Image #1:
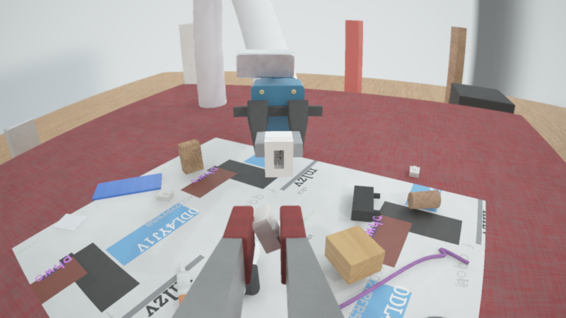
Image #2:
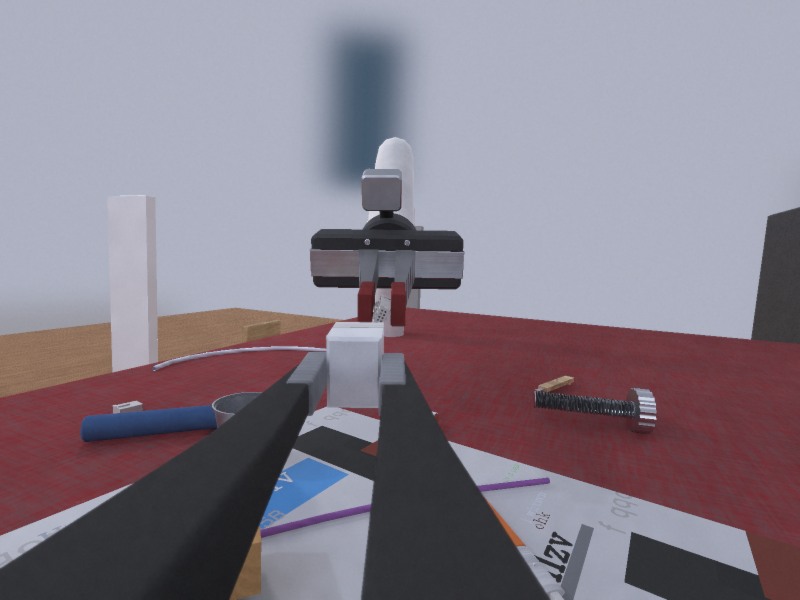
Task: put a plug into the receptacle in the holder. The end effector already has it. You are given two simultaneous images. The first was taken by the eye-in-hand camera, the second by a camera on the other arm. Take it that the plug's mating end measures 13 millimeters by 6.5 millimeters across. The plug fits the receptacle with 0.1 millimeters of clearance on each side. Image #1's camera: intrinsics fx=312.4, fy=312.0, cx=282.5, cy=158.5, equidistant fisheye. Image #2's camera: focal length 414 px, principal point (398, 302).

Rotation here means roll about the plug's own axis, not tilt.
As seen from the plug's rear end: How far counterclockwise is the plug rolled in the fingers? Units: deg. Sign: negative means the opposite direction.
24
